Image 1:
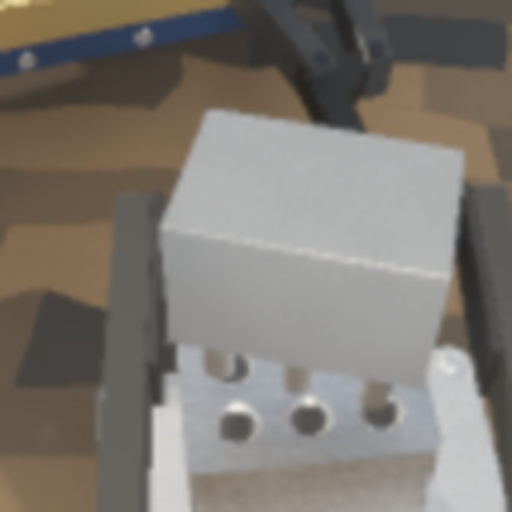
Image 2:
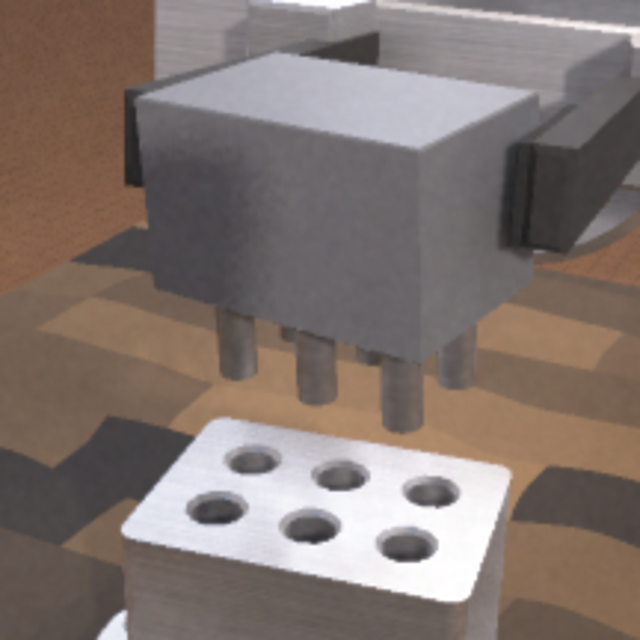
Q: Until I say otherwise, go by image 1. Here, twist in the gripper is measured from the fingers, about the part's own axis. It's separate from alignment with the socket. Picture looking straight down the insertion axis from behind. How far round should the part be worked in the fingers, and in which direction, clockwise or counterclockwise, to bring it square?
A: 14° counterclockwise

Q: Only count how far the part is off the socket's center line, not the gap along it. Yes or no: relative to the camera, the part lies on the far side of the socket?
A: No

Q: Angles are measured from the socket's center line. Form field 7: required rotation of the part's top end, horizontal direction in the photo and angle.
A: Left, 3°

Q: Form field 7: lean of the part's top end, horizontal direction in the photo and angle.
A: Right, 3°

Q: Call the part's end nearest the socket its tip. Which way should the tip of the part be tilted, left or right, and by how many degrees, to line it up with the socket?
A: Right, 3 degrees

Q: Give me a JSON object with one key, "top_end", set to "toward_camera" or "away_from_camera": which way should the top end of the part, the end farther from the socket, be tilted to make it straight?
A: {"top_end": "toward_camera"}

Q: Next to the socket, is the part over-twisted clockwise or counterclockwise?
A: clockwise
